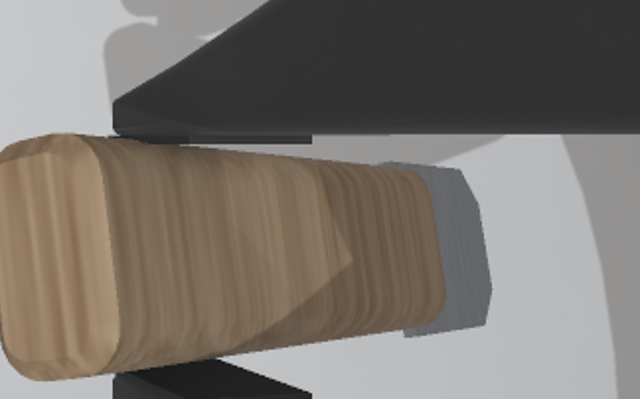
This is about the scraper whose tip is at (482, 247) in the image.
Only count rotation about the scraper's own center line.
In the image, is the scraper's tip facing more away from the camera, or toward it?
away
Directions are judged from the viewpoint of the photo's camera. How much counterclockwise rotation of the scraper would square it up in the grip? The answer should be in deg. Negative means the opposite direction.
-10
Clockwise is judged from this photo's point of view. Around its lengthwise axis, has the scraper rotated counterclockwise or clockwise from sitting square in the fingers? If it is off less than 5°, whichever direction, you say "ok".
counterclockwise
